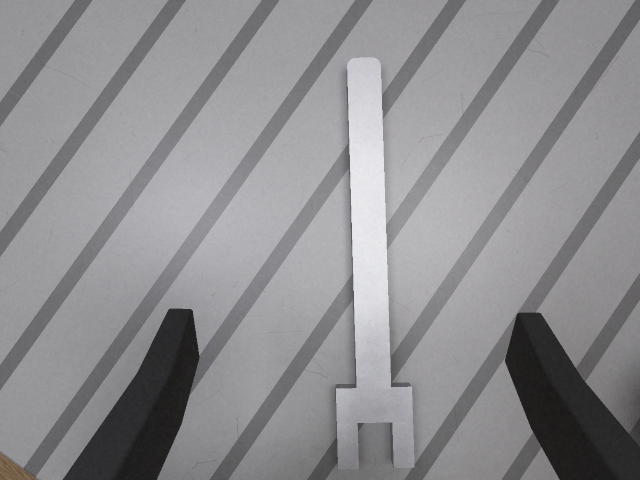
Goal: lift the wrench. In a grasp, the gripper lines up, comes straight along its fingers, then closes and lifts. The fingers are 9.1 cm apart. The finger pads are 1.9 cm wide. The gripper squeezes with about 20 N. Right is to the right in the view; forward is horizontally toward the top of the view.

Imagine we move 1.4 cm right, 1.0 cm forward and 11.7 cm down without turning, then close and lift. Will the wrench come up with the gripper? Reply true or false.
true

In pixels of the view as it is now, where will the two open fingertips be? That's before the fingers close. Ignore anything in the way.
(277, 285) and (458, 287)
